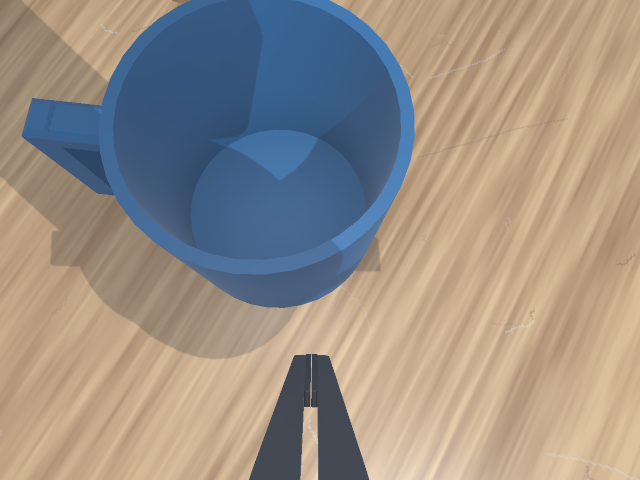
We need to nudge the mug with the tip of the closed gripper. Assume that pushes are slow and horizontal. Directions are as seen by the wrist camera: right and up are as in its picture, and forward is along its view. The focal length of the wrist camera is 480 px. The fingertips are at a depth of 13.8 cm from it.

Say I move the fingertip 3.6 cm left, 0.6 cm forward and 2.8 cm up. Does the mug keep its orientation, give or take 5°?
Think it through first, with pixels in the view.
The push goes from (311, 360) to (190, 262).
In the view, it goes mostly left.
The center of mass is at (255, 182). Projected to the push's height, it's at (249, 164).
The push's line passes below the center of mass.
Pushing left, below the center of mass, turns it clockwise.
Answer: No.

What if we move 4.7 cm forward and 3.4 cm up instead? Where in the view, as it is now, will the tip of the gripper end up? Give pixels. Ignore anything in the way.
(313, 241)

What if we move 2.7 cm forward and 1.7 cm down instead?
(312, 390)

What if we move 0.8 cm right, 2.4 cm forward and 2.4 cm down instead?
(337, 413)
